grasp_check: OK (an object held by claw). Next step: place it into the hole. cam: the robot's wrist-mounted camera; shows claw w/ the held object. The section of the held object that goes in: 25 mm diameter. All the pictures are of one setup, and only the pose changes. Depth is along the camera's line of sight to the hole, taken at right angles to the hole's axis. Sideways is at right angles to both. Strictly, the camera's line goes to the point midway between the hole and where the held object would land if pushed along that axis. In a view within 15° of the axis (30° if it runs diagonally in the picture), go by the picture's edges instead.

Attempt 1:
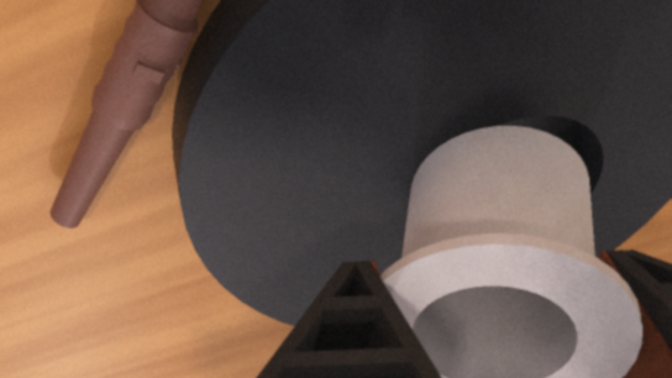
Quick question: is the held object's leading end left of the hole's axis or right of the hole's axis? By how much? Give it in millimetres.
left, 2.0 mm
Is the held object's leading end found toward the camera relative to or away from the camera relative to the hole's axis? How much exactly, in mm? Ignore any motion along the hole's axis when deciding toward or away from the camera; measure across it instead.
toward, 5.6 mm
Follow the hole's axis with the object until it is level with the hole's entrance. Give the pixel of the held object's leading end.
(485, 175)

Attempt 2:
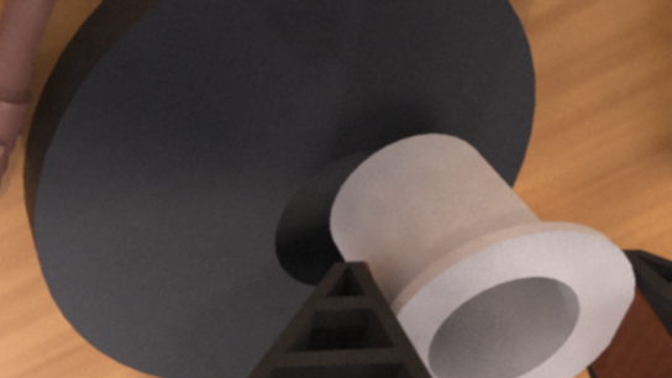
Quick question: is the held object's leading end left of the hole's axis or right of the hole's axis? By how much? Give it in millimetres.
right, 8.2 mm
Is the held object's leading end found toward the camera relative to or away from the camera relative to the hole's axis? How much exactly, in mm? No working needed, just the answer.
toward, 1.9 mm
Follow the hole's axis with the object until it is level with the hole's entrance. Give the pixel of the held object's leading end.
(390, 184)

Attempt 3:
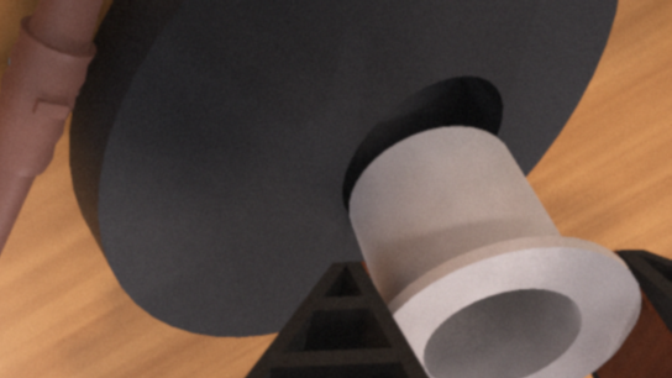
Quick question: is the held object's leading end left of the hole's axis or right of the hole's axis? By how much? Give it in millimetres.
left, 3.1 mm
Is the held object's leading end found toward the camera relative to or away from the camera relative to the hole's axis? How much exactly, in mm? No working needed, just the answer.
away, 3.2 mm
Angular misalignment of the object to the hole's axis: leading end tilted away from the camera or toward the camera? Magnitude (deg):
away, 14°
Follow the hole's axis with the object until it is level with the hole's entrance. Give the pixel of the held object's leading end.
(414, 178)

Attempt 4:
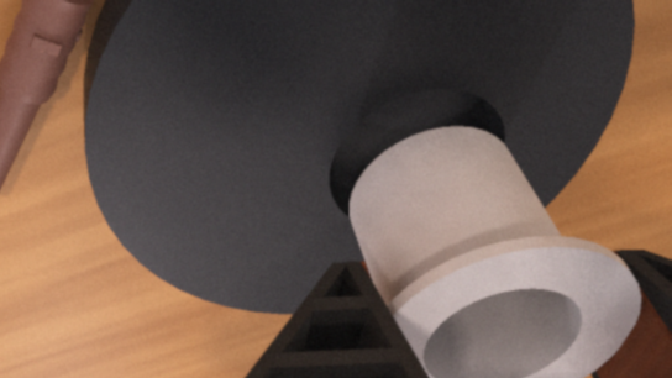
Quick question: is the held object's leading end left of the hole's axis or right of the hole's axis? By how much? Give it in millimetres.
0.0 mm
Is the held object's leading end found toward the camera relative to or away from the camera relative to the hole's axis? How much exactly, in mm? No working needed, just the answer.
0.0 mm
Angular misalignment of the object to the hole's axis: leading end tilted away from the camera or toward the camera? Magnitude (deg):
0°
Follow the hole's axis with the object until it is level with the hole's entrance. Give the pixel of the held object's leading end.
(415, 163)

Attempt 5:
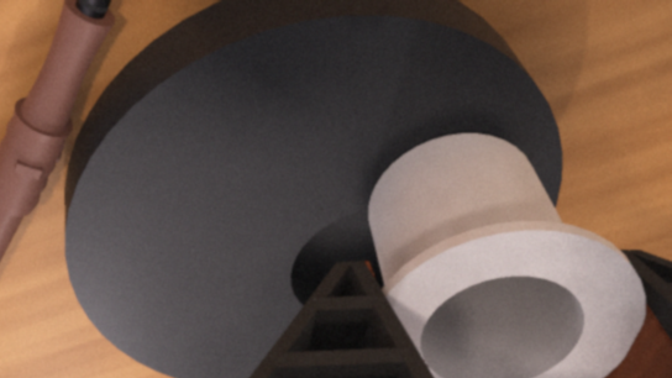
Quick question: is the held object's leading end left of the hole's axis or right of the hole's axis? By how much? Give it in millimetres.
right, 15.5 mm
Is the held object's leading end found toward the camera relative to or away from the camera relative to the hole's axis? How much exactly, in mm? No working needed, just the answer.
toward, 11.3 mm
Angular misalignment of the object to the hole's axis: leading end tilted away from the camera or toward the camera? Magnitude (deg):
away, 9°
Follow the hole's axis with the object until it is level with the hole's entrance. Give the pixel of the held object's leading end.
(441, 187)

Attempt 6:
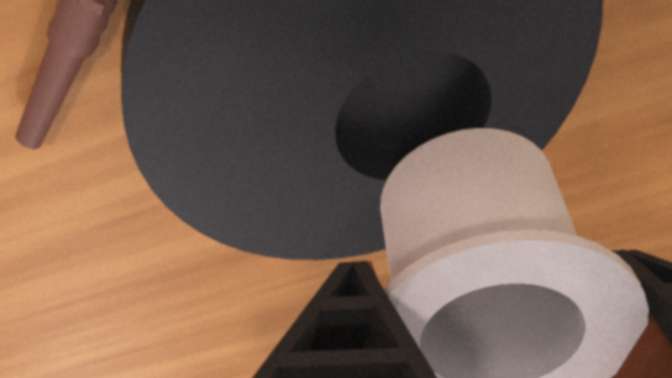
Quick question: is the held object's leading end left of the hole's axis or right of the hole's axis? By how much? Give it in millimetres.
right, 2.6 mm
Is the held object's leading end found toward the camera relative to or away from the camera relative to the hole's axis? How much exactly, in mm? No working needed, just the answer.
toward, 4.5 mm
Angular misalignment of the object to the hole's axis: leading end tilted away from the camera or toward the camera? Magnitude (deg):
away, 5°
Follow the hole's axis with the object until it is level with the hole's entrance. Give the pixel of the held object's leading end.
(417, 95)

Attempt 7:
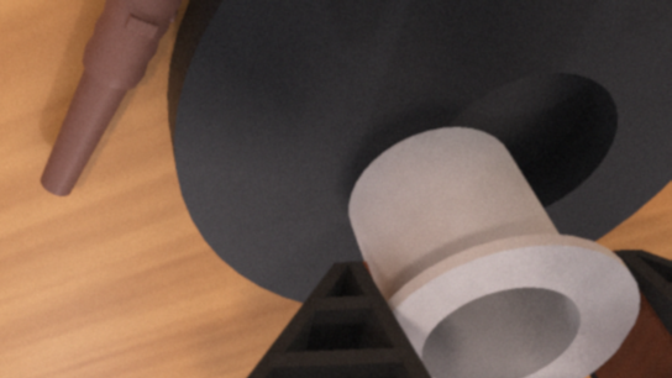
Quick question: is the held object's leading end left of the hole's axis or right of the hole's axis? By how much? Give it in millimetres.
left, 14.0 mm
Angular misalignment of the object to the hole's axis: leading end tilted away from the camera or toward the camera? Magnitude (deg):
away, 1°
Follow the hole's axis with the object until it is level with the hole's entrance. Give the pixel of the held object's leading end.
(423, 182)

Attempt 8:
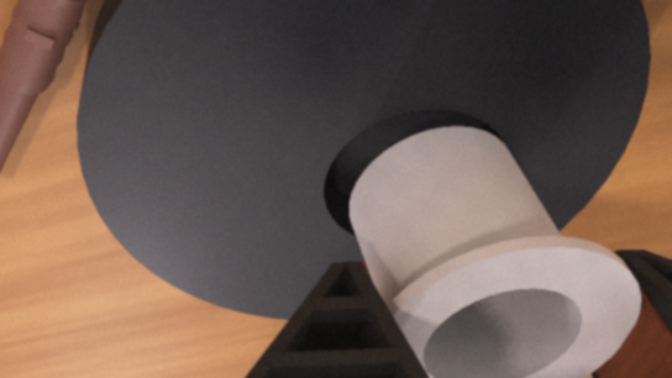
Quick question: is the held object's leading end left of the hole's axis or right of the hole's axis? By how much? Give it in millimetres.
right, 1.9 mm
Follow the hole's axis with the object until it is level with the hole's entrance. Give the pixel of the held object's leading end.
(426, 182)
